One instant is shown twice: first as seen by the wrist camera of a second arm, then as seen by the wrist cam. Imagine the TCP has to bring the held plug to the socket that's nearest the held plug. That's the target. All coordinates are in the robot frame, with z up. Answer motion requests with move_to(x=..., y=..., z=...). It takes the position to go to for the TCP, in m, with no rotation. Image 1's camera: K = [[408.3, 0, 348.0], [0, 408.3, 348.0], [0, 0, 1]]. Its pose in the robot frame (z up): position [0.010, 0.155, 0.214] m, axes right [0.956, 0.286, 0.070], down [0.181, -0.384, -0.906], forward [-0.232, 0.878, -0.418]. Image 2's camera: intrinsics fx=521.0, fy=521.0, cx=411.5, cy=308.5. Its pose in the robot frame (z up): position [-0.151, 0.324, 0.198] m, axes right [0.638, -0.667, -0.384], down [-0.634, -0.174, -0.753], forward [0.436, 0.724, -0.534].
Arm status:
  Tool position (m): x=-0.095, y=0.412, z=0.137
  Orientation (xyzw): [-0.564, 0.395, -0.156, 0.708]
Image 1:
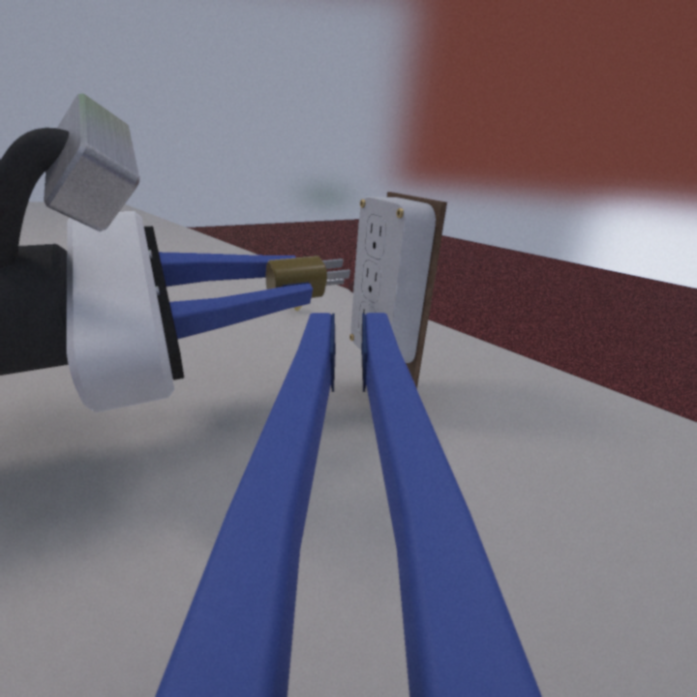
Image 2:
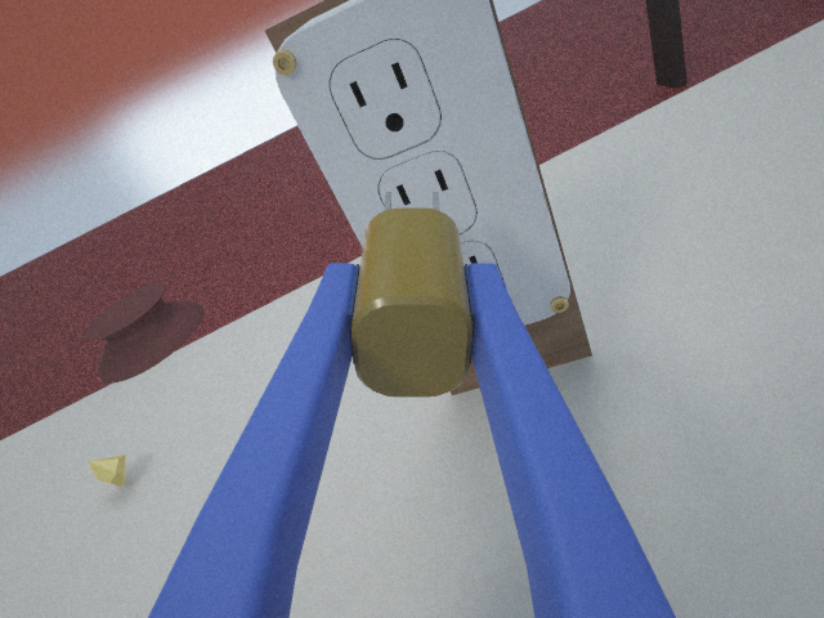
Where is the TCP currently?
x=-0.095, y=0.412, z=0.137
